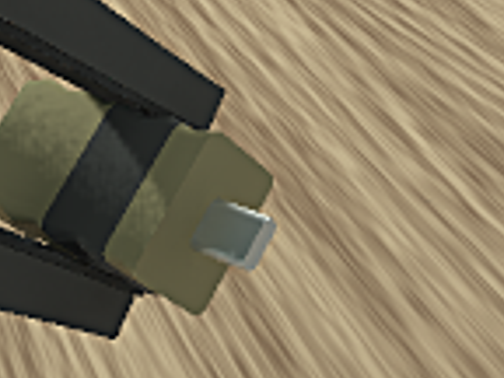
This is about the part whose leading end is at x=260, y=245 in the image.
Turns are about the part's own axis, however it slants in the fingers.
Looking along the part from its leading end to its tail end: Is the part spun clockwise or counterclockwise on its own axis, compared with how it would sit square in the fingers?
Clockwise
